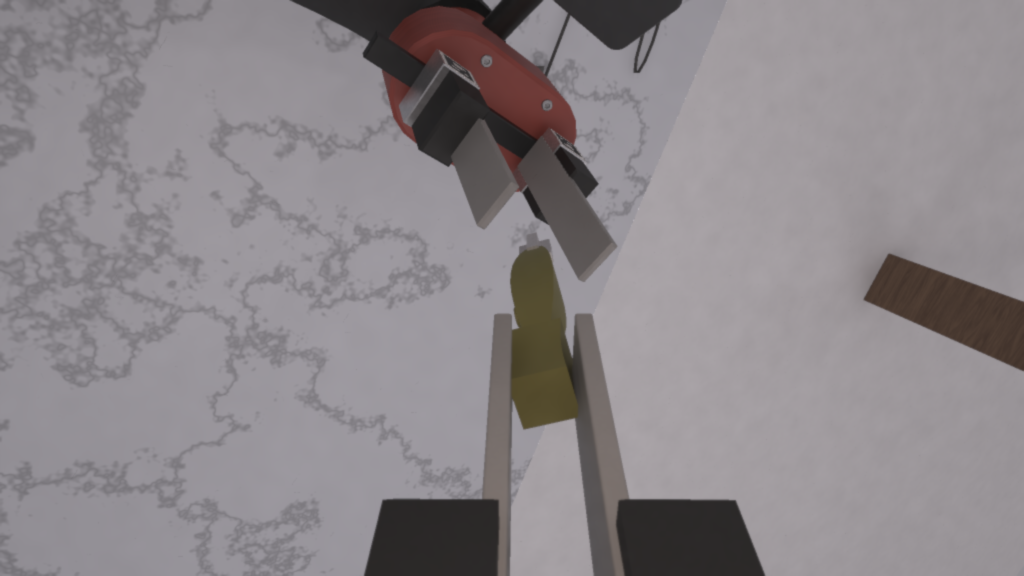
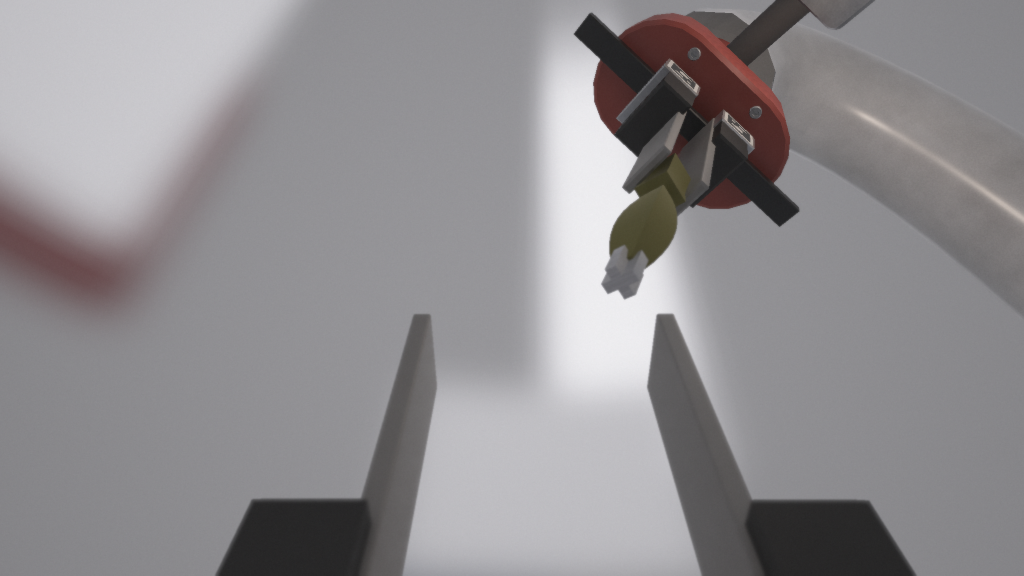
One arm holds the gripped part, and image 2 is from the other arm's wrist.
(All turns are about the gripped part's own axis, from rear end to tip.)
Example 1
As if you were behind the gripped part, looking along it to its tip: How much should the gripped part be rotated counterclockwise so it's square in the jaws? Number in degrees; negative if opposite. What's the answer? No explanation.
-16
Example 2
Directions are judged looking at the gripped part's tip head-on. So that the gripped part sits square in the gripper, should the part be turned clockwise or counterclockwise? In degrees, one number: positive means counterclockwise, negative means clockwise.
16
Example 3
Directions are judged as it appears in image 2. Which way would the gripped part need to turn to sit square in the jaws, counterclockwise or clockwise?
counterclockwise
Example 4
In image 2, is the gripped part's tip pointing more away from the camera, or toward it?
toward
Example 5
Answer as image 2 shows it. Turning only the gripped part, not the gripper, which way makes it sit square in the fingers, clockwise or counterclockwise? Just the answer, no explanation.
counterclockwise
